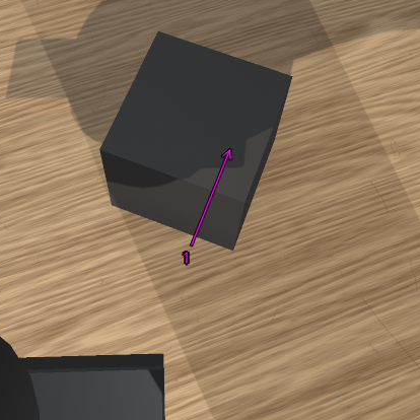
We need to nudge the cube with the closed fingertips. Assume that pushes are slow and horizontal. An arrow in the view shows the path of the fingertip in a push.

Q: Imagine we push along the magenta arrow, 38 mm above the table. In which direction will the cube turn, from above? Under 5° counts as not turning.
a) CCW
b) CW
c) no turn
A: a
